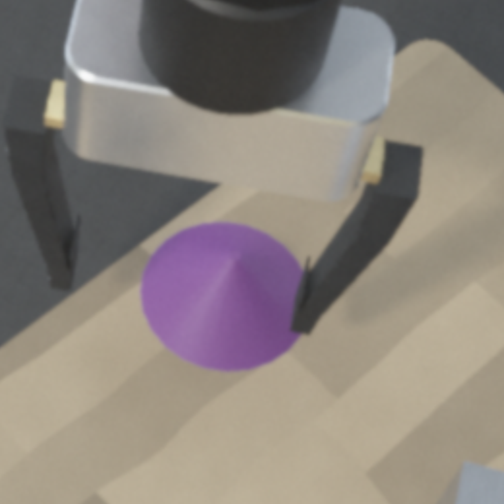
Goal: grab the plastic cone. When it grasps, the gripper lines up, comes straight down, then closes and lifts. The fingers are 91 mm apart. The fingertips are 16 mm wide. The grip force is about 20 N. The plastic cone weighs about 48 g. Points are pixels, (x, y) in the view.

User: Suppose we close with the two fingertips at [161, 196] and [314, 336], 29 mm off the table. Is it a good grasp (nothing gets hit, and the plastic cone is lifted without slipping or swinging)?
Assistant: No.
